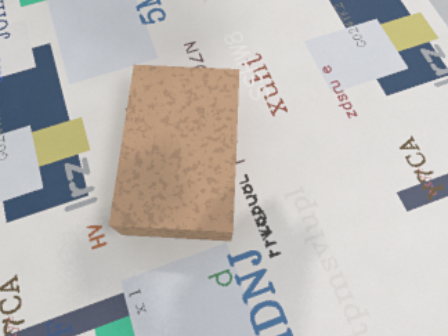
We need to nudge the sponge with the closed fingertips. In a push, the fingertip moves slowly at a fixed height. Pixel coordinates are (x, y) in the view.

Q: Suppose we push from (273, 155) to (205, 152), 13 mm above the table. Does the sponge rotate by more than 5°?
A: No.
